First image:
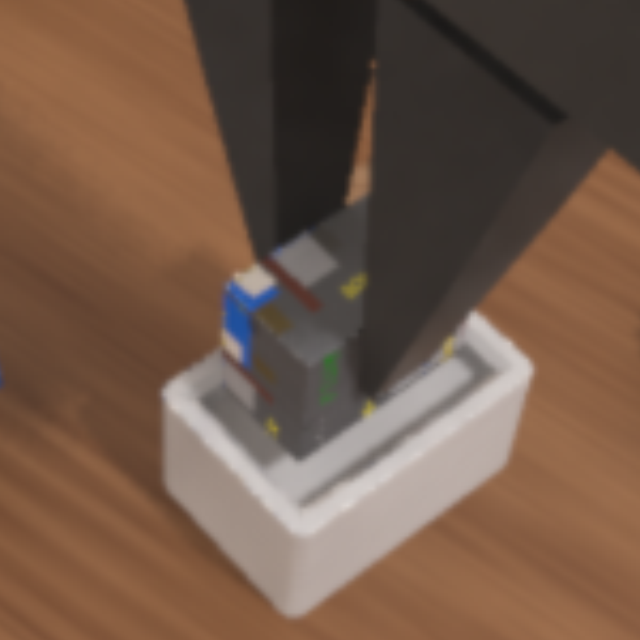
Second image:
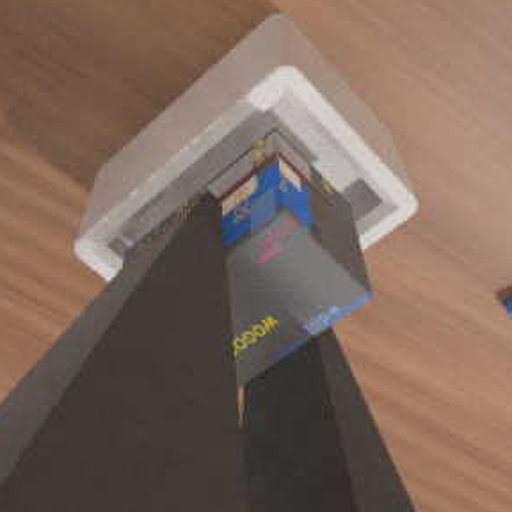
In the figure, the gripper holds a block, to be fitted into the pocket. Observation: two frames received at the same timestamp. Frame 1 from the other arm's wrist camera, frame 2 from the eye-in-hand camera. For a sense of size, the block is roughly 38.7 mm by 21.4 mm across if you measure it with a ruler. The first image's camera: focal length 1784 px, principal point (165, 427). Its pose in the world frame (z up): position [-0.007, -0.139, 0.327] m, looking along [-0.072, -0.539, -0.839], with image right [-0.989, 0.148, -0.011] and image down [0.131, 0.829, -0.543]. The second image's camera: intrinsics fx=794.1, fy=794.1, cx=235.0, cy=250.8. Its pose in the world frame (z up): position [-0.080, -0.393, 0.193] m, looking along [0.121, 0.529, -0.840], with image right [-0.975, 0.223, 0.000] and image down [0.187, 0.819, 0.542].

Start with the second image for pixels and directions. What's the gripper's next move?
It's lined up and straight, so slide it straight in.
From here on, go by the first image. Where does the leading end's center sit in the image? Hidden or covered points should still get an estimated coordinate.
(341, 368)
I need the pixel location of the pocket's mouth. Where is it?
(348, 378)
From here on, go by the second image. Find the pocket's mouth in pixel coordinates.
(242, 229)
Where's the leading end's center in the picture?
(235, 227)
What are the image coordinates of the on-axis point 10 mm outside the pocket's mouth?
(243, 257)
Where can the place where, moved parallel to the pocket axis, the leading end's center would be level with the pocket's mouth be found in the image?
(235, 223)
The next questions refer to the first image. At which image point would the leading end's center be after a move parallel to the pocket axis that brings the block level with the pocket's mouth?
(341, 372)
